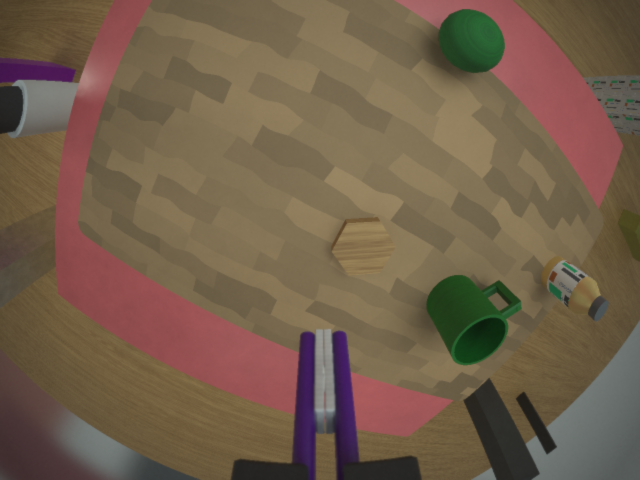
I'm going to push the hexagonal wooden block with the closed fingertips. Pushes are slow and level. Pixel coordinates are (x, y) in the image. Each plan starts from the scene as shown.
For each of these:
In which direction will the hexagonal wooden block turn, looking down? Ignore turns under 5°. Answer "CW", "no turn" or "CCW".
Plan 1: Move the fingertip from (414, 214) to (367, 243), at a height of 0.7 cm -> no turn
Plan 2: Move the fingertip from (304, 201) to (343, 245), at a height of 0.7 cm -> CCW
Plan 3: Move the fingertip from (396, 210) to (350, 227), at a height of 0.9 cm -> CCW
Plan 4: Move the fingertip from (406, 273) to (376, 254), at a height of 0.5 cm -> no turn
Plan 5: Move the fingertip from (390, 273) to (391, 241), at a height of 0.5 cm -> CCW
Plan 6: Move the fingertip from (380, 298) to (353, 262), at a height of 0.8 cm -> CW
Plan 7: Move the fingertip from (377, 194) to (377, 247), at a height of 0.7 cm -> CW
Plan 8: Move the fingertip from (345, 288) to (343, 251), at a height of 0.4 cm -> CW
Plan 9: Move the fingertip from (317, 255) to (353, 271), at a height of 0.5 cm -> CCW
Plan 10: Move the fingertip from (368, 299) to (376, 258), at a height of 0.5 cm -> CCW
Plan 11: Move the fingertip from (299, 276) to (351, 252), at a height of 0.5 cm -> no turn
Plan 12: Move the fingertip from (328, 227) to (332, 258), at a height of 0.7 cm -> CCW
